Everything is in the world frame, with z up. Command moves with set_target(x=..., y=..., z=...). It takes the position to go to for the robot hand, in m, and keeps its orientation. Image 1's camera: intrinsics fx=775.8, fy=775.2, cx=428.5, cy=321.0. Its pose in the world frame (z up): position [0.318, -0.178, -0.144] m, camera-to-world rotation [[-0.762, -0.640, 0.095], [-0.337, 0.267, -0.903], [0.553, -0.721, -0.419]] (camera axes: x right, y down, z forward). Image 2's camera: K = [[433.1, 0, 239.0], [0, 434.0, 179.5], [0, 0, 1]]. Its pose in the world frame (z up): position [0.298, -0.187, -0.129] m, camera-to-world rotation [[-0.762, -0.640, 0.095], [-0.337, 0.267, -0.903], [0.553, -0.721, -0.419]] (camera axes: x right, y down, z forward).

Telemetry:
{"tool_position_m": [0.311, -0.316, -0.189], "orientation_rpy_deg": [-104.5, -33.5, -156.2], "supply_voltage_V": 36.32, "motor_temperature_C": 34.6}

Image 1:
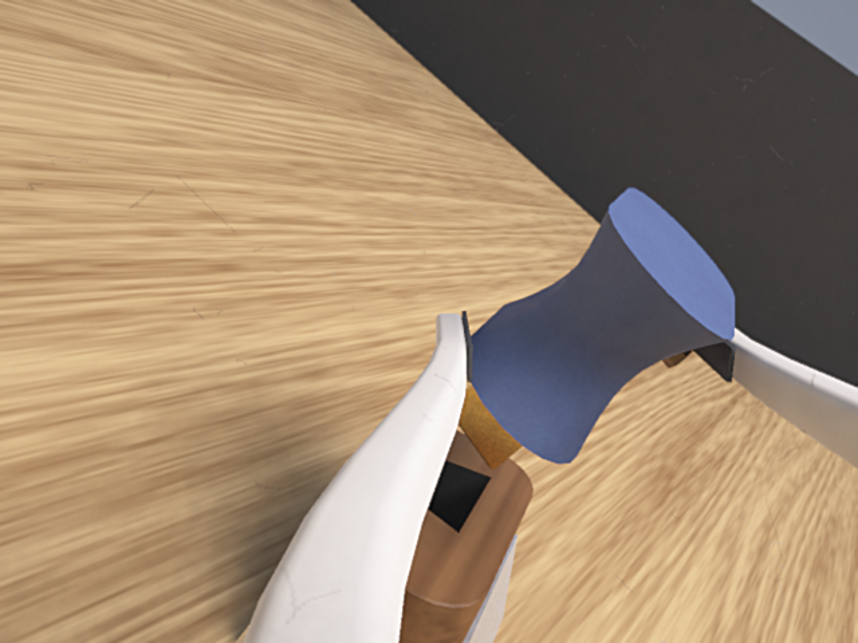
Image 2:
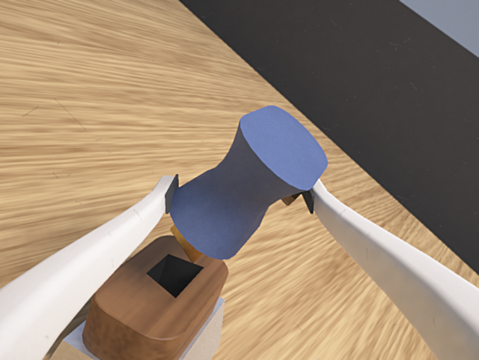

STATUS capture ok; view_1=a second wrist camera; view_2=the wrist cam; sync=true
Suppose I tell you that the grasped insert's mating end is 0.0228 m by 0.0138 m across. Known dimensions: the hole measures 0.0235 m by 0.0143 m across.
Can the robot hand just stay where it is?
set_target(x=0.311, y=-0.316, z=-0.189)
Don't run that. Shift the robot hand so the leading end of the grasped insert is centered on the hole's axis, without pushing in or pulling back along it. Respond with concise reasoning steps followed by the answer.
Now at [0.311, -0.316, -0.189]
Move by [0.001, 0.002, 0.000]
x: 0.311 + 0.001 = 0.312
y: -0.316 + 0.002 = -0.314
z: -0.189 + 0.000 = -0.189
Answer: set_target(x=0.312, y=-0.314, z=-0.189)
